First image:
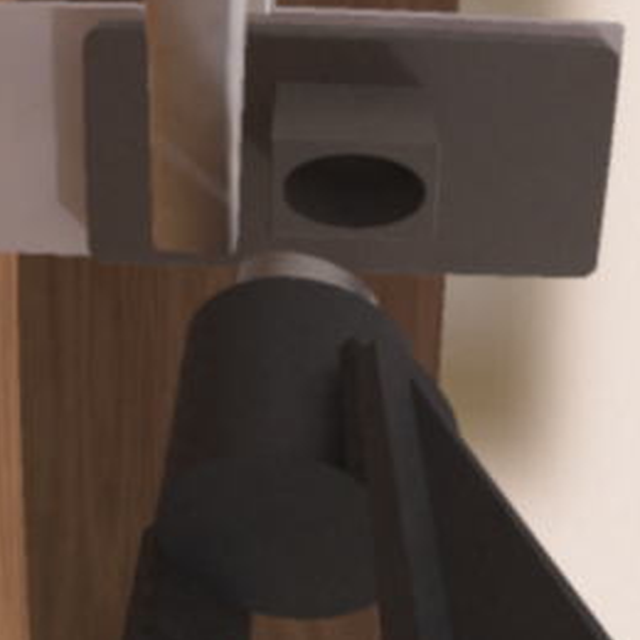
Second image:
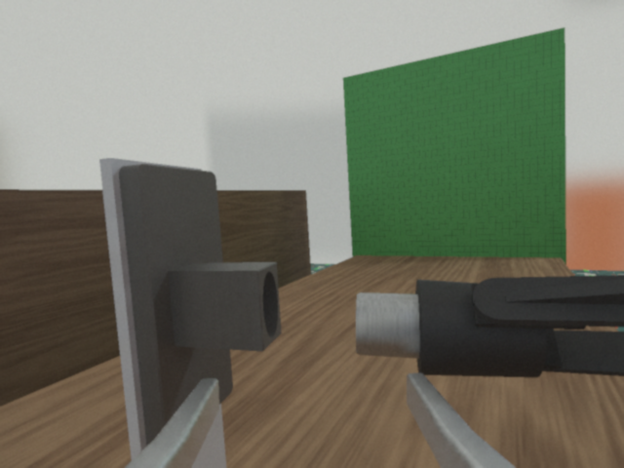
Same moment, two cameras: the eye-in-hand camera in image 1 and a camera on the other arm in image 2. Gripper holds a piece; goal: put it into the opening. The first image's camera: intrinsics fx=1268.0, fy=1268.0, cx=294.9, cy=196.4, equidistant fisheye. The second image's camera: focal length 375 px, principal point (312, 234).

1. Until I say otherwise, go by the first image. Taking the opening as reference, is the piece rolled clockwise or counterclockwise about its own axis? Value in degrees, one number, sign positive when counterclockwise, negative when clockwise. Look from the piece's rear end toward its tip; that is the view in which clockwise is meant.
-19

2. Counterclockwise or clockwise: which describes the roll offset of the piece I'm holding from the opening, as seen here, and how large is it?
Clockwise, 19°.

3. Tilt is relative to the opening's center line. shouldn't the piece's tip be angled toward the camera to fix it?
no

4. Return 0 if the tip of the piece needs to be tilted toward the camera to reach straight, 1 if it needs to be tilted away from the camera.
1

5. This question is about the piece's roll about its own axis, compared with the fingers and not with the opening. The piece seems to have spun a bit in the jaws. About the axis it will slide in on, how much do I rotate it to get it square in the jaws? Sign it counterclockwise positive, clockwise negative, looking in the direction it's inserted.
-26°

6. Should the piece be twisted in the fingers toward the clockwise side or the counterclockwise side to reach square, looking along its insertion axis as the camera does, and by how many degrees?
the clockwise side, 26 degrees

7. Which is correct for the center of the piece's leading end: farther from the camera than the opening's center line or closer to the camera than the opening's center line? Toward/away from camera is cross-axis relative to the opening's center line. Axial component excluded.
farther

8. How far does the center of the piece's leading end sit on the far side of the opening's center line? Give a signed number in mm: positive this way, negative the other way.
3

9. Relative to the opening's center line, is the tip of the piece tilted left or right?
right

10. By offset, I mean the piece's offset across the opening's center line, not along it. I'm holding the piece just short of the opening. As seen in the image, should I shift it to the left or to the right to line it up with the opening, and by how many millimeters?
To the right, 7 mm

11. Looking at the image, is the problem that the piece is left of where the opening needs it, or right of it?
It's left of it.
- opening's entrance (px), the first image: (354, 191)
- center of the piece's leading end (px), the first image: (309, 286)
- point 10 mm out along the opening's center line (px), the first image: (355, 214)
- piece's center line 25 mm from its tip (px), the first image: (298, 388)
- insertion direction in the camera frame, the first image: [0.02, -0.35, 0.94]
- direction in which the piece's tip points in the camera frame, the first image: [0.06, -0.44, 0.90]
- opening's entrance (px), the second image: (270, 304)
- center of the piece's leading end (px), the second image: (356, 323)
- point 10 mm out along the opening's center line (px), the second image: (298, 305)
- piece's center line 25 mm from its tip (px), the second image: (434, 326)
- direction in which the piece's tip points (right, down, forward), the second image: [-0.98, 0.00, 0.19]
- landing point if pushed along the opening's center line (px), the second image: (276, 320)
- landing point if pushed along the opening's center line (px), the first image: (310, 211)

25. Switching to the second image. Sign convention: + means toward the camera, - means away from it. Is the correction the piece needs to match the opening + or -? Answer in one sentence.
The correction is +.

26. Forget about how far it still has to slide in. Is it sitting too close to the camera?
No
